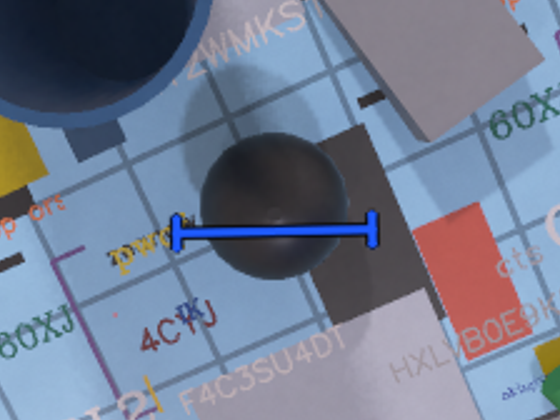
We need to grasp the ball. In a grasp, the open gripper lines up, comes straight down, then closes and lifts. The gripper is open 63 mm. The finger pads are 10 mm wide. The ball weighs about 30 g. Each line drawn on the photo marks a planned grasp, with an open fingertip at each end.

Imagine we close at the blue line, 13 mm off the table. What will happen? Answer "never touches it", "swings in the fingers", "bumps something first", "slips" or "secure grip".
secure grip
